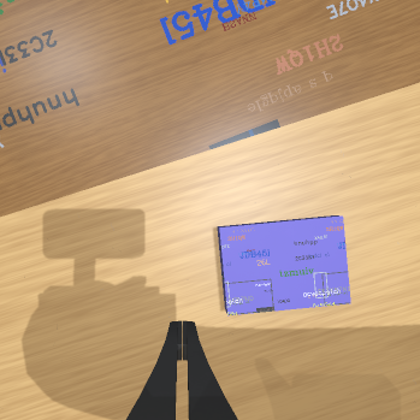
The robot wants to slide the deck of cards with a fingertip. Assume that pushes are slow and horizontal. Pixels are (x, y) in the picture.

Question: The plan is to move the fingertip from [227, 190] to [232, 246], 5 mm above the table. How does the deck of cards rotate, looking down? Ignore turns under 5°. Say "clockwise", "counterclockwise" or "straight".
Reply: counterclockwise
